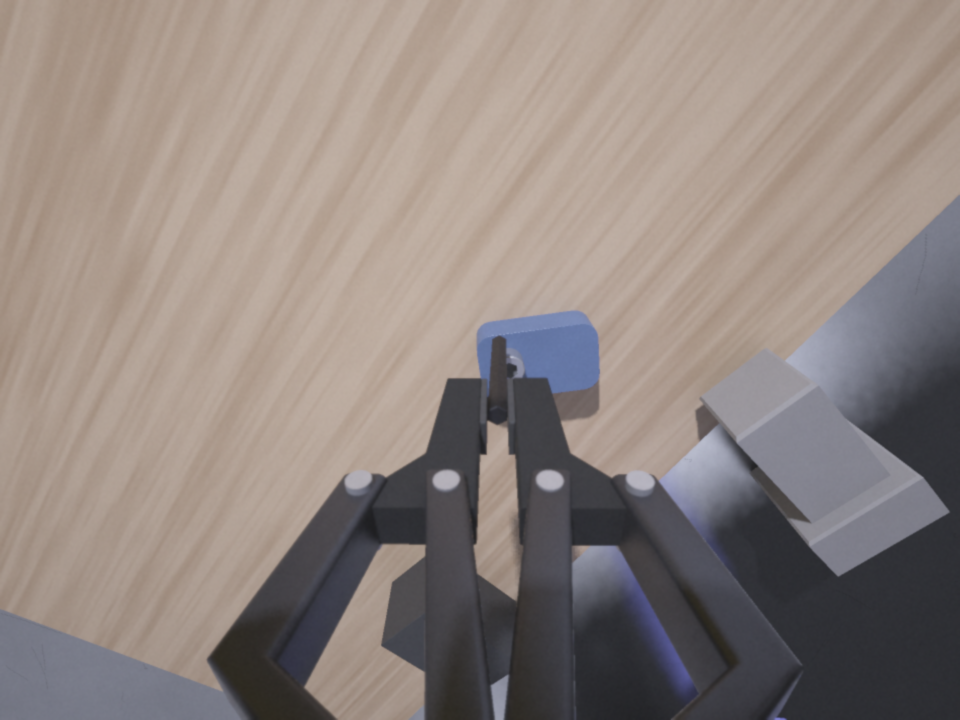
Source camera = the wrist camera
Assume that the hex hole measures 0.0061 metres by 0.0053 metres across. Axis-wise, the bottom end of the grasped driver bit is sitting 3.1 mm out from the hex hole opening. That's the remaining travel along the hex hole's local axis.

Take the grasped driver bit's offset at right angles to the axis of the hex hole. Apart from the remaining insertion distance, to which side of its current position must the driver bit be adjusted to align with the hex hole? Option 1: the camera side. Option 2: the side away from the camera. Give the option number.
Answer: 2

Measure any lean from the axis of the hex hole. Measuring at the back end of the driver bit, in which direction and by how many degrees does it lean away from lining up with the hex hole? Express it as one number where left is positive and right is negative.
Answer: +3.2°

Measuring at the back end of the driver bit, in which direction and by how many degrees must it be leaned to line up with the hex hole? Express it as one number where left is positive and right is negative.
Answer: -3.2°

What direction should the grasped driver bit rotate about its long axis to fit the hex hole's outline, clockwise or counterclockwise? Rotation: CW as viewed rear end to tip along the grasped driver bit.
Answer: Counterclockwise

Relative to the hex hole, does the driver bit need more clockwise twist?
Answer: No.

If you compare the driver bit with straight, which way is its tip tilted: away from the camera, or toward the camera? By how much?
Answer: Away from the camera, 3.1 degrees
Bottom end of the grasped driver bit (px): (499, 342)
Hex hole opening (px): (509, 370)
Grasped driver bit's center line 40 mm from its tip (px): (497, 397)
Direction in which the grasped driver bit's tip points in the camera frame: [0.05, -0.37, 0.93]
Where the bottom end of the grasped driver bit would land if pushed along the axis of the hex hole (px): (498, 338)
